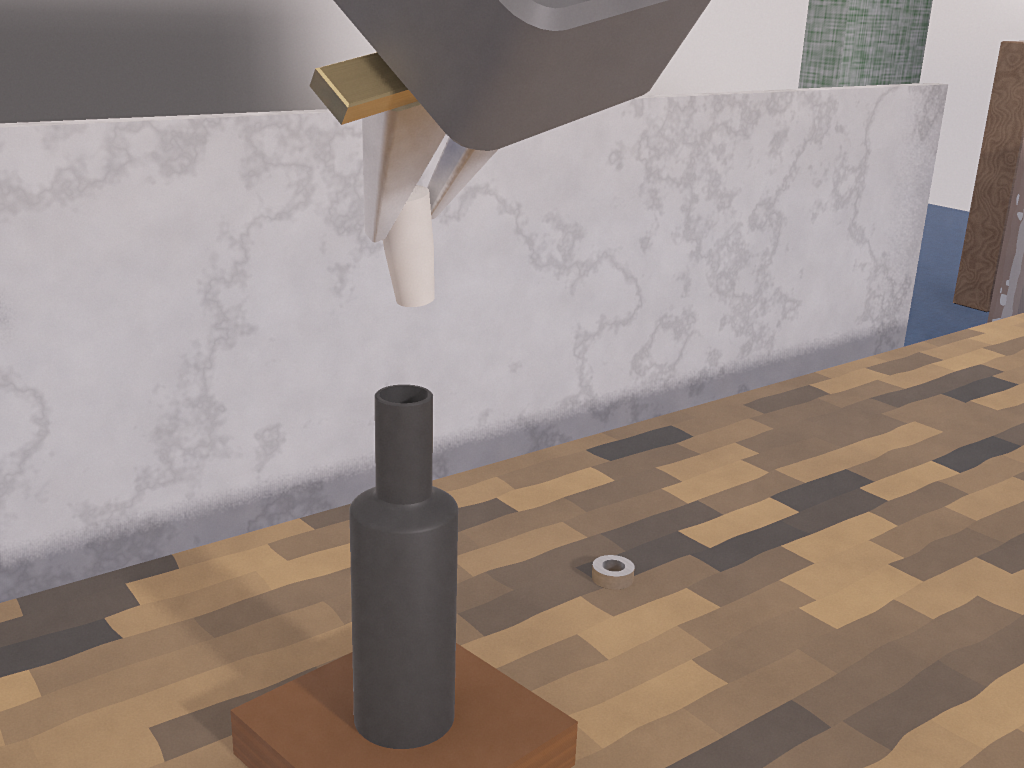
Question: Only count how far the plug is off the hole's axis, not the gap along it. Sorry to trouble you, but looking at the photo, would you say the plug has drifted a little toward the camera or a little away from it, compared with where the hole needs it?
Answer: toward
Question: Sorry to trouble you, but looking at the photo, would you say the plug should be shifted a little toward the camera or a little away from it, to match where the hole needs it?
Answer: away
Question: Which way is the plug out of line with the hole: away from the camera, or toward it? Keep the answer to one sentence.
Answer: It is out of line toward the camera.
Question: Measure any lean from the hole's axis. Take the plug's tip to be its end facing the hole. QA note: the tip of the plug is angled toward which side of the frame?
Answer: Right
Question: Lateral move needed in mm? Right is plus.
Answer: -3 mm
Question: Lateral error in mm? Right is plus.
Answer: 3 mm
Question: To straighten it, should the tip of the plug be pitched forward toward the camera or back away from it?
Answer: The tip should be pitched forward toward the camera.
